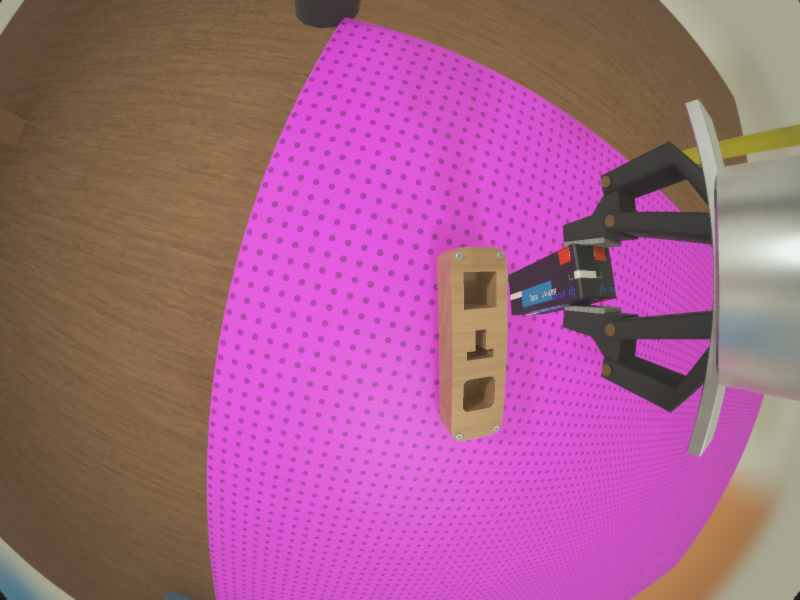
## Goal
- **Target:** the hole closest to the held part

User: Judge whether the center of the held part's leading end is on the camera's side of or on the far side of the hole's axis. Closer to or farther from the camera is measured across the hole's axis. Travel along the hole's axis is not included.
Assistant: Far side

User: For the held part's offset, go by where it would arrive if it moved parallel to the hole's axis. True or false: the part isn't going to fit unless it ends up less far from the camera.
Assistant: True

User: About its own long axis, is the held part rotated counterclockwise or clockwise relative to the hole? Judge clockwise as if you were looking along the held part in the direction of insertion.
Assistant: Clockwise

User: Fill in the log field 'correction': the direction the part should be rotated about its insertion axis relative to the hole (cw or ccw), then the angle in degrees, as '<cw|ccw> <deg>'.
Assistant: ccw 3

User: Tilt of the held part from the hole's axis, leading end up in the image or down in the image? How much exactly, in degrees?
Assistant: Down, 14 degrees

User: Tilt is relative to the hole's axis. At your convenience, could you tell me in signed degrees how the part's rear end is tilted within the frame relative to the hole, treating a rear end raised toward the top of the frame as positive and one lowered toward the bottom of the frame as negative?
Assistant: +14°

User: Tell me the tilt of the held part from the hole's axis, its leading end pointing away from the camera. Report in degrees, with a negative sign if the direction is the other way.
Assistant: 4
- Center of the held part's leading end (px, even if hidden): (526, 295)
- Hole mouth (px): (480, 290)
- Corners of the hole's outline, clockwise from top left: (463, 272), (496, 271), (496, 307), (464, 309)
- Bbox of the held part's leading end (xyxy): [508, 276, 542, 314]
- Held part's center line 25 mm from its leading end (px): (552, 286)
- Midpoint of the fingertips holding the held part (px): (574, 276)
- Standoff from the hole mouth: 3.34 cm
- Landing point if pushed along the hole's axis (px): (497, 290)
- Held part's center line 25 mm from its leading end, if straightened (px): (554, 299)
